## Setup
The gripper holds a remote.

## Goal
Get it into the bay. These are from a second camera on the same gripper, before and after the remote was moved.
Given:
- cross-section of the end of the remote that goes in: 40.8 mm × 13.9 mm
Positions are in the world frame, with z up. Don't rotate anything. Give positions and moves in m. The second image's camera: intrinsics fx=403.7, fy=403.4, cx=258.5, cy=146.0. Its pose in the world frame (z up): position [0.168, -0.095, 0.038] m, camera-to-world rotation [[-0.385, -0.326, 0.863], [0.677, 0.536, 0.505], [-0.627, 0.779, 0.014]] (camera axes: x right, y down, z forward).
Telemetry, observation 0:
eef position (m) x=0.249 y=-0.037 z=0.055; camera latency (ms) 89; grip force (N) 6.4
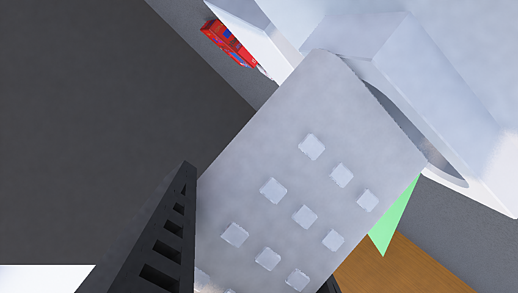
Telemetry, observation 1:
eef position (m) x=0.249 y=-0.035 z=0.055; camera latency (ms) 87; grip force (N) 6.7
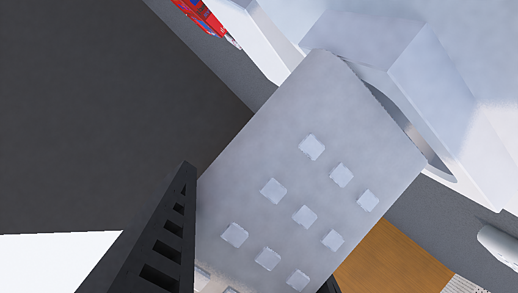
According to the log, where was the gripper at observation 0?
x=0.249 y=-0.037 z=0.055
